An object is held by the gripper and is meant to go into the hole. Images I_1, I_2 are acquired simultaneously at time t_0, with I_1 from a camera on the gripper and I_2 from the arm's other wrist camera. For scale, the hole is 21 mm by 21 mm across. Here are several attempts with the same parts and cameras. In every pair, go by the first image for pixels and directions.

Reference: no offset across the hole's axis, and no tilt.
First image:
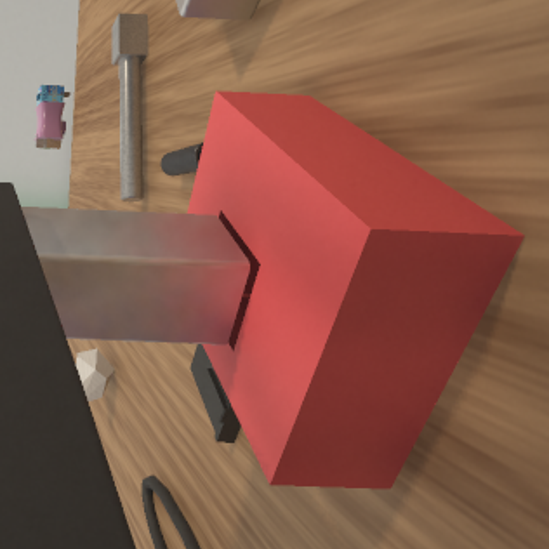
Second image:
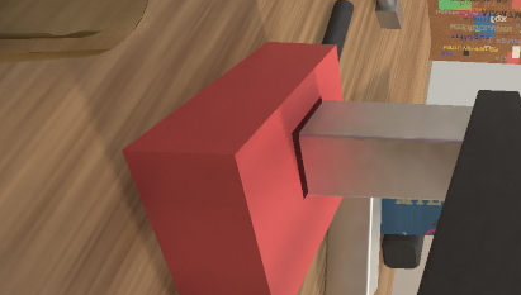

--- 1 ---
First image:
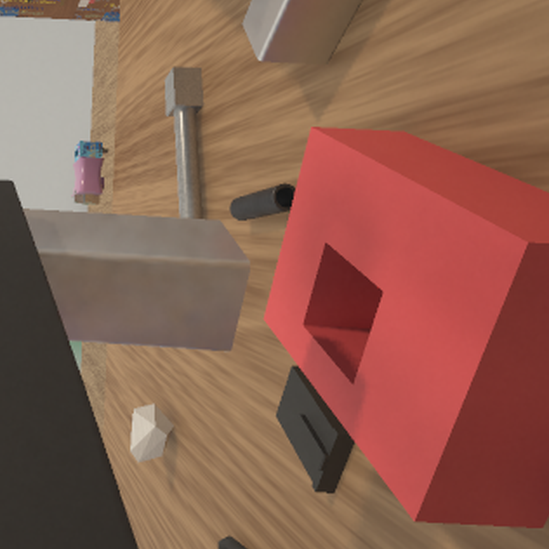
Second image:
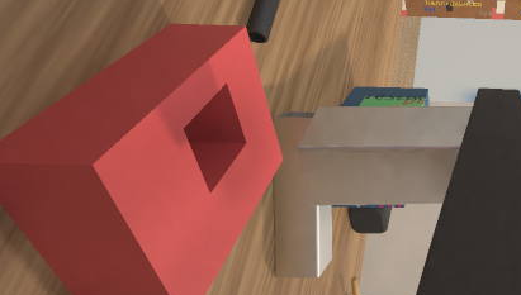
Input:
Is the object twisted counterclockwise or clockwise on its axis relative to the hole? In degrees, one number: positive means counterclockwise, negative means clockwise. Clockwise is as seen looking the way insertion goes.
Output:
-1
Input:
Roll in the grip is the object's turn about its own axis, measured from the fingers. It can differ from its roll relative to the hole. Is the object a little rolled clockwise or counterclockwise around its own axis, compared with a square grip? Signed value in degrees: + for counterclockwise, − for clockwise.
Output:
5
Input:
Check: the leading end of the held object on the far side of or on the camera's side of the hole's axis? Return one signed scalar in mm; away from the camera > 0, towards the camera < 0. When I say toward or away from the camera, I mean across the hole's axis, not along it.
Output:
-3.0
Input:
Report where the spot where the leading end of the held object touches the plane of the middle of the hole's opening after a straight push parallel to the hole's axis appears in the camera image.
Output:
(346, 289)

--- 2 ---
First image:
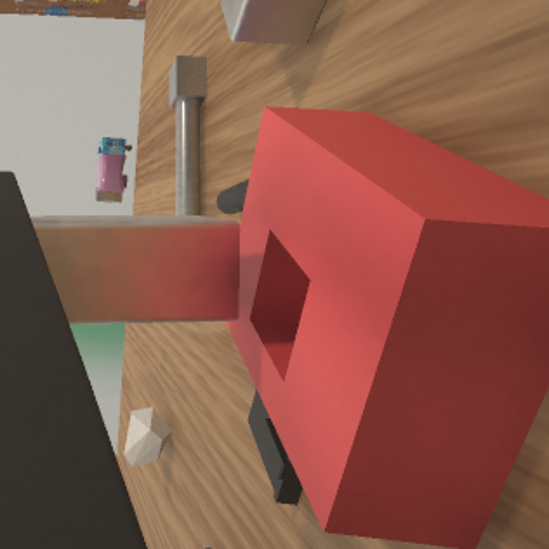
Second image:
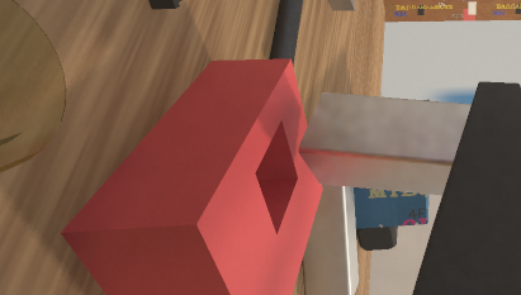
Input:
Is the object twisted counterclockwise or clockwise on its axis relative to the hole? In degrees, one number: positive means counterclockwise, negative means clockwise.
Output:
20
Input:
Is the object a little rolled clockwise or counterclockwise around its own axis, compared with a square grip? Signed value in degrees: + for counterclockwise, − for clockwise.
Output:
26
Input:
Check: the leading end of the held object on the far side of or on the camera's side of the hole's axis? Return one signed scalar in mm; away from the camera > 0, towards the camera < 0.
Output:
13.1
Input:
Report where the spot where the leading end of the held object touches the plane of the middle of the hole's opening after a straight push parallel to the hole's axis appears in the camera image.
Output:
(253, 267)

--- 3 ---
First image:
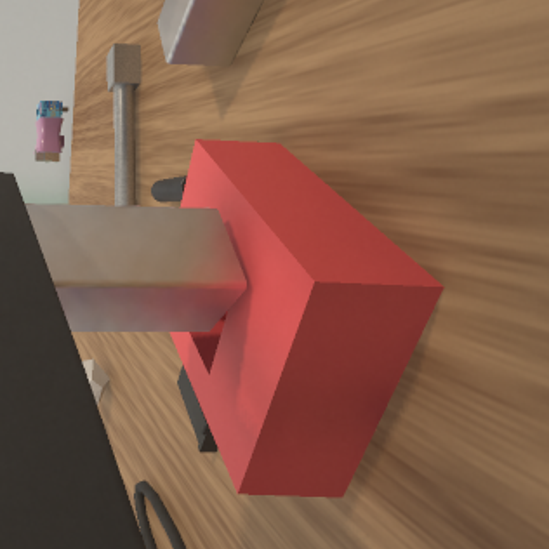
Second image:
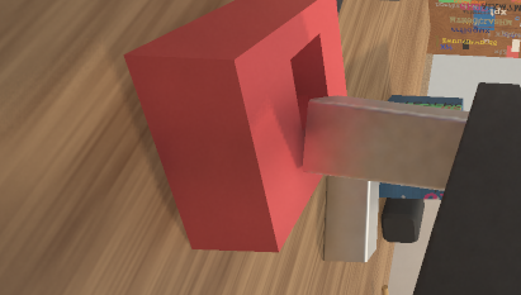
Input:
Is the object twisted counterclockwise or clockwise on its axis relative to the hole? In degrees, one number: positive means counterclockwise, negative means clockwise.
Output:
-23
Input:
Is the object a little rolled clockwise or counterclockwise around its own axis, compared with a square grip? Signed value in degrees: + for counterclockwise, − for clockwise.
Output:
-23
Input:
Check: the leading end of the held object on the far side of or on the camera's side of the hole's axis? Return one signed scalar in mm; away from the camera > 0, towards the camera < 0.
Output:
-11.8
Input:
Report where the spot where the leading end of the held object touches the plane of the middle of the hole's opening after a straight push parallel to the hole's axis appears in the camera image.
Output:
(224, 270)
